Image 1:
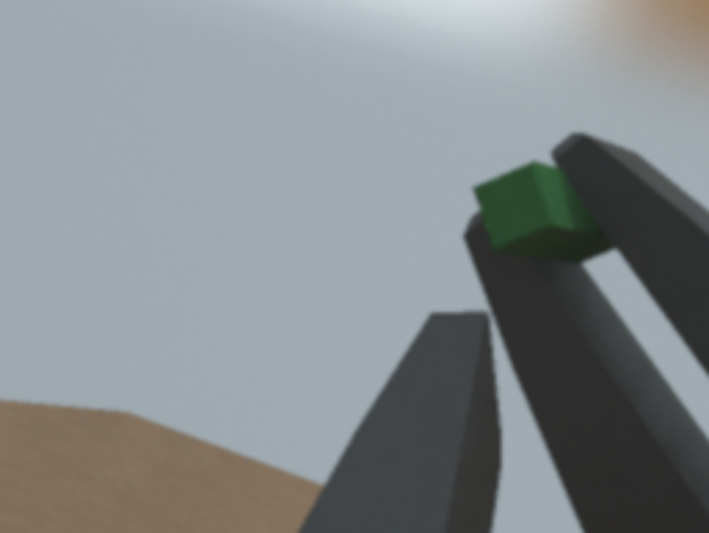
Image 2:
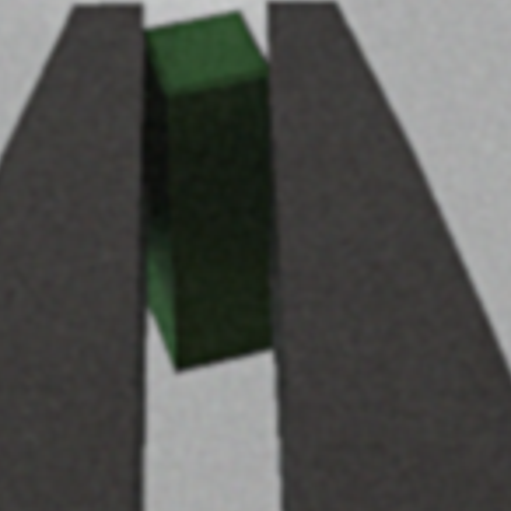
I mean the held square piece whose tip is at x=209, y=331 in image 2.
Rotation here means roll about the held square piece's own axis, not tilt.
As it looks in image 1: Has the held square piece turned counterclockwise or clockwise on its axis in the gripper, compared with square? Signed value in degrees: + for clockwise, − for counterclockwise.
17
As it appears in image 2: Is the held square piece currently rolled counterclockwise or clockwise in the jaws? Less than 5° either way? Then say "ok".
counterclockwise
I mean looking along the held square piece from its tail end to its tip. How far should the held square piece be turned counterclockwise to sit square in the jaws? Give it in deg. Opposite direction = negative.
-17
